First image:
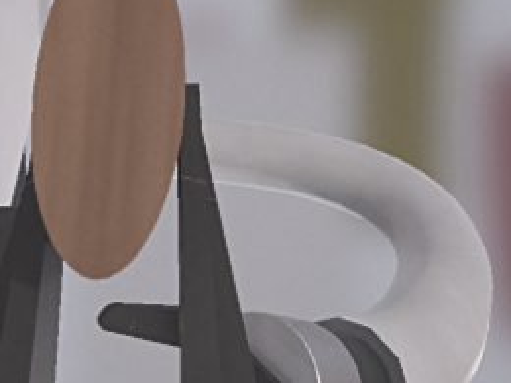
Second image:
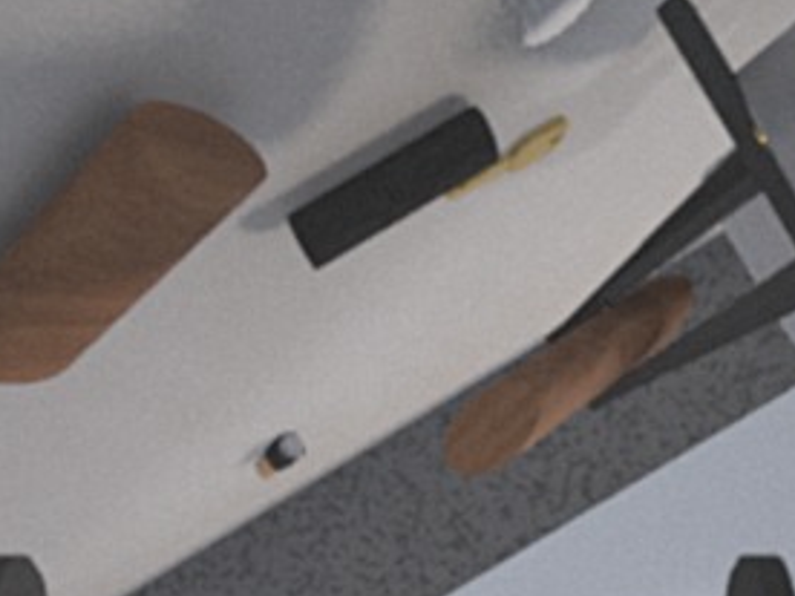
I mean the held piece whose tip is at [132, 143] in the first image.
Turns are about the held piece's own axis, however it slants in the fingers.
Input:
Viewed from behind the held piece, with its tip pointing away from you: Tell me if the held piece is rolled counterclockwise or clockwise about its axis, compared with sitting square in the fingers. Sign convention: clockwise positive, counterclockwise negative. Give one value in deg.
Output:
4
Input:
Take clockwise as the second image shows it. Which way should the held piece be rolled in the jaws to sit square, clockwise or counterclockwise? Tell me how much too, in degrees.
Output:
Clockwise, 4 degrees
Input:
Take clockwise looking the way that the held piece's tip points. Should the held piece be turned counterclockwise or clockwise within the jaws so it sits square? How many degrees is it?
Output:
Counterclockwise, 4 degrees
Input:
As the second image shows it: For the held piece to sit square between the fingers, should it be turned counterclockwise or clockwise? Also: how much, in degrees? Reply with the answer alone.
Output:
Clockwise, 4 degrees
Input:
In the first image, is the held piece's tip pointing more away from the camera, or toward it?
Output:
Away
